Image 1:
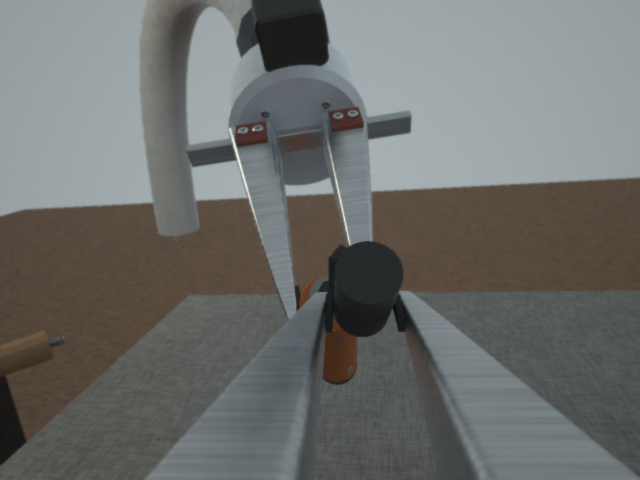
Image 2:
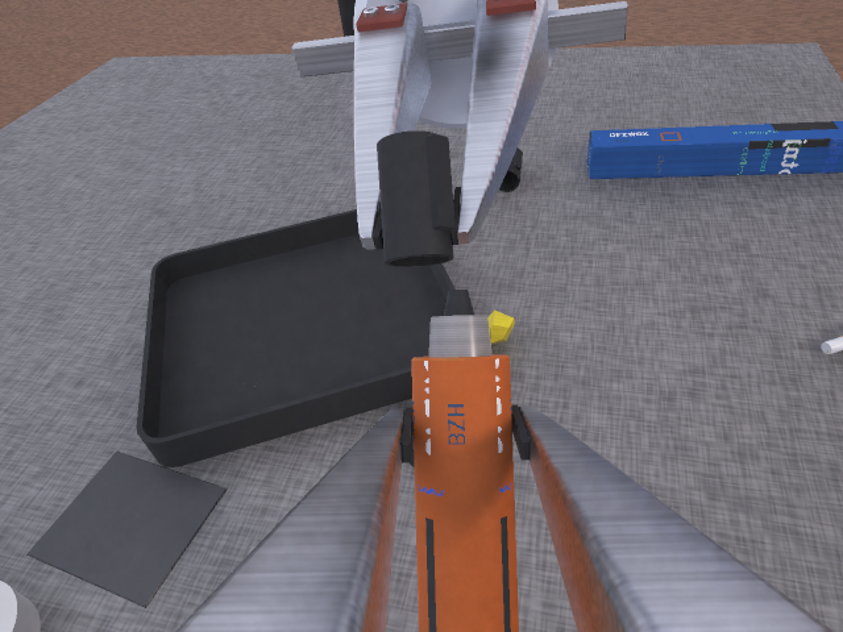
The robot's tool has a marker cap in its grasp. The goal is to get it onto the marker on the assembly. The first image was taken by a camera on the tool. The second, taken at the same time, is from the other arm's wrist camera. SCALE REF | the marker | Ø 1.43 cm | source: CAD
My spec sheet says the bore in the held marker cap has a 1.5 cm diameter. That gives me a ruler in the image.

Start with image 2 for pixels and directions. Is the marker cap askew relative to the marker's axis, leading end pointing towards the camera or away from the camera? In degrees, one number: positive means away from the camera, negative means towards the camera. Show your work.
Leading end at [419, 261]
20 mm back along its center line: [413, 182]
If it were straight, that would be at [417, 181]
The difference has a component of 0.4 px away from the camera
At about 1.07 px/mm, that's 0.4 / 1.07 = 0.4 mm
Its back end leans asin(0.4 / 20) = 1° that way, so its leading end points towards the camera
Answer: -1
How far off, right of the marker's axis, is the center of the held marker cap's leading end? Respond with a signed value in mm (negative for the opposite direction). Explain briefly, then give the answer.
Leading end at [419, 261], marker at [458, 290]
Gap along the axis ≈ 8.5 mm
Pushed straight on, it lands at [420, 295]
Its miss has a component of 38.2 px left
Scale that way ≈ 4.24 px/mm
Offset = 38.2 / 4.24 = 9.0 mm
Answer: -9.0
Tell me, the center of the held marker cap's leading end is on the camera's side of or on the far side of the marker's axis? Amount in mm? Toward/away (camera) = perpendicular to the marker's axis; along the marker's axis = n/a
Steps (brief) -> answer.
Image 2: leading end at [419, 261], marker at [458, 290]
Image 1: leading end at [361, 310], marker at [327, 286]
Let g be the gap along the axis, d the offset away from image 2's camera, and s the offset to the right in image 2
s ≈ -9.0 mm
In image 2 it looks 7.5 mm out along the axis: 1.0 g - 0.08 d = 7.5
In image 1 it looks -8.5 mm out along the axis: 0.38 g - 0.92 d - 0.04 s = -8.5
Solving: g = 8.6 mm, d = 13.2 mm
Answer: 13.2 mm to the far side
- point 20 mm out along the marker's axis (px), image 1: [323, 261]
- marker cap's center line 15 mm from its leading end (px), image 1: [364, 292]
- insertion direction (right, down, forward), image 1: [0.06, 0.47, 0.88]
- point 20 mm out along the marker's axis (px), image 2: [455, 202]
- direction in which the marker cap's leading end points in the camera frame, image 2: [0.07, 1.00, -0.07]
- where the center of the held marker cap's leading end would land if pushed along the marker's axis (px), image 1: [360, 318]
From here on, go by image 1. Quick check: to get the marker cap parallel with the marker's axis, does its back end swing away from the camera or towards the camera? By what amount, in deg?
1 degree away
